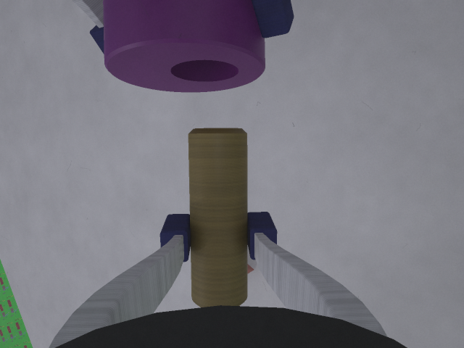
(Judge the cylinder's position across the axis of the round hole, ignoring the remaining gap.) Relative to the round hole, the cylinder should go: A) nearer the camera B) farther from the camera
A

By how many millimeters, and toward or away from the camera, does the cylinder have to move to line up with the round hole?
2.4 mm toward the camera.

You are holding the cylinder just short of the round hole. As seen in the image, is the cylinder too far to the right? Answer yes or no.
Yes

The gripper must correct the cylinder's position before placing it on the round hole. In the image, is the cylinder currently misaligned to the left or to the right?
To the right

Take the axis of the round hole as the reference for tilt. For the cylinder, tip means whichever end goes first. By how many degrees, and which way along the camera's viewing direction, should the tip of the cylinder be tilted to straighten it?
6.6° away from the camera

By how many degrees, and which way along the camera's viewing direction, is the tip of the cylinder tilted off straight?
6.6° toward the camera
